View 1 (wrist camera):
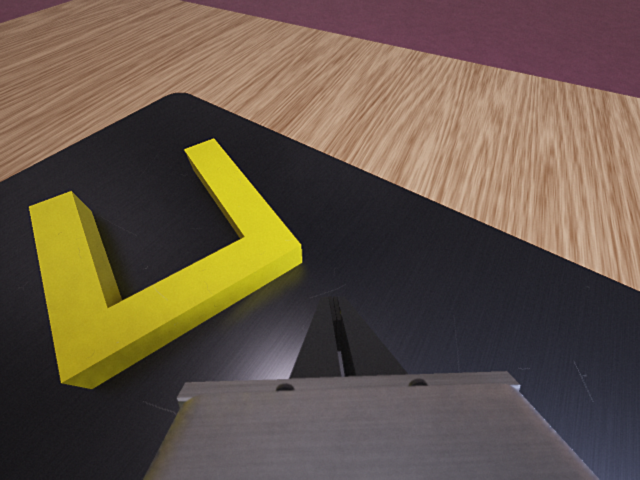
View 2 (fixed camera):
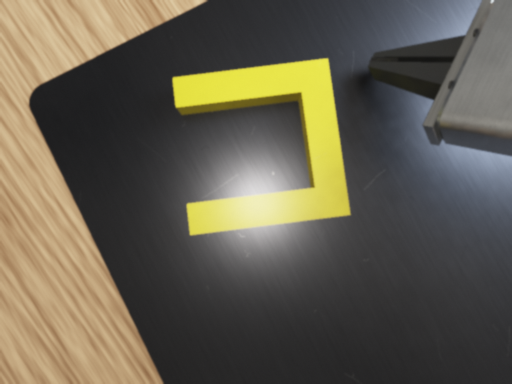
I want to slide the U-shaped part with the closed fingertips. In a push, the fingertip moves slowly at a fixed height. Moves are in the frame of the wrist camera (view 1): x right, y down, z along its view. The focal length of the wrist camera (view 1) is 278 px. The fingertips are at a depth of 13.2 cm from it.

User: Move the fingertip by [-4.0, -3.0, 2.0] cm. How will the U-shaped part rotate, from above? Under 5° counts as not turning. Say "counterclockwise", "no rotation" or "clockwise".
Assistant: counterclockwise
